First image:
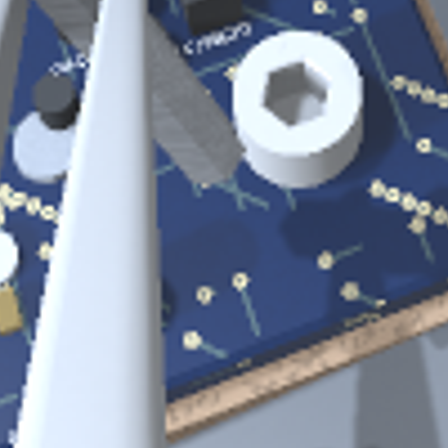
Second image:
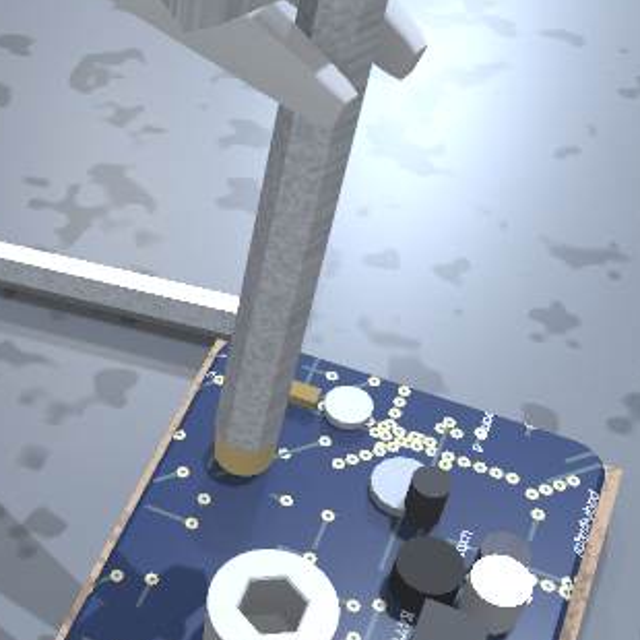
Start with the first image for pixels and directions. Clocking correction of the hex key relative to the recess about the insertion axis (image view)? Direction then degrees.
CCW 21 deg

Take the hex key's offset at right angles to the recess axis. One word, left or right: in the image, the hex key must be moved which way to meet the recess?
right

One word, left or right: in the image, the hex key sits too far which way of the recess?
left

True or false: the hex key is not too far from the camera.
True

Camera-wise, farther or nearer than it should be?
Nearer

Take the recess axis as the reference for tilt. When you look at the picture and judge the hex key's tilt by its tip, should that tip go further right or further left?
The tip should go further left.

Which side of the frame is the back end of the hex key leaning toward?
Left

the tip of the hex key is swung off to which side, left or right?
right
